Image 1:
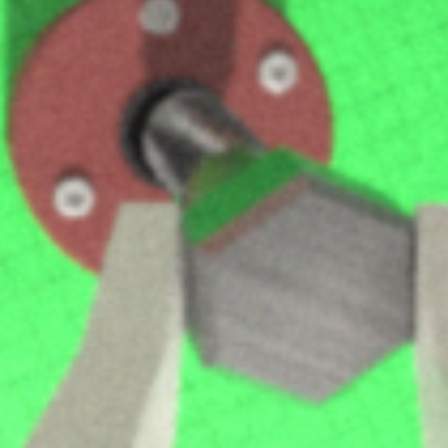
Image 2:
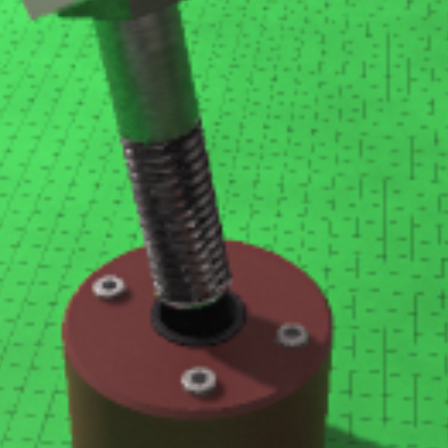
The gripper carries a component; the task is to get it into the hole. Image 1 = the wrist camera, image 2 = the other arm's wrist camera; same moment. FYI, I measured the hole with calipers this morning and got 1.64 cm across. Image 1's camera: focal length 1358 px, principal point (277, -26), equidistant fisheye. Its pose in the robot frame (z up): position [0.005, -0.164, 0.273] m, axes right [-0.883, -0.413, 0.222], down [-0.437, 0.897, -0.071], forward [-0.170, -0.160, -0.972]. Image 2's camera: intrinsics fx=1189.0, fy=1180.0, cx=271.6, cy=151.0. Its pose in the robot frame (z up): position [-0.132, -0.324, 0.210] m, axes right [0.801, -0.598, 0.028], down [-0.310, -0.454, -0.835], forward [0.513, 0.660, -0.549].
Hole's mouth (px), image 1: (176, 134)
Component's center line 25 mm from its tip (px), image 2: (171, 181)
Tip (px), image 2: (194, 287)
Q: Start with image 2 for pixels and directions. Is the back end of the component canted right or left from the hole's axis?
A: Left
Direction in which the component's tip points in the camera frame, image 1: [-0.23, -0.11, 0.97]
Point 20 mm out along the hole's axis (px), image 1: (196, 140)
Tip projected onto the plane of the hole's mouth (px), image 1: (184, 135)
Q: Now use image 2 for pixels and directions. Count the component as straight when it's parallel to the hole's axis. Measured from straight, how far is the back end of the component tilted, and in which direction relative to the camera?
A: 5°, away from the camera
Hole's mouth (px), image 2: (198, 310)
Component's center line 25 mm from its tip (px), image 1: (221, 176)
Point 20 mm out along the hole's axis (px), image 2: (197, 233)
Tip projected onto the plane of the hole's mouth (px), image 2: (194, 314)
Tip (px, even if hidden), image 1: (191, 137)
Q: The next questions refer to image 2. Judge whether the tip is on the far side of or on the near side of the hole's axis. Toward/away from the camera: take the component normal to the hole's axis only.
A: Near side
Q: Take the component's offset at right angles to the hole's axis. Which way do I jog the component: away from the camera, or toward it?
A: away
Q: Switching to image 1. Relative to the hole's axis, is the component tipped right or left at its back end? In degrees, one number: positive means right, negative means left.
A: 1
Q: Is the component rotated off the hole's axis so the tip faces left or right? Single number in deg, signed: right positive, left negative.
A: -1
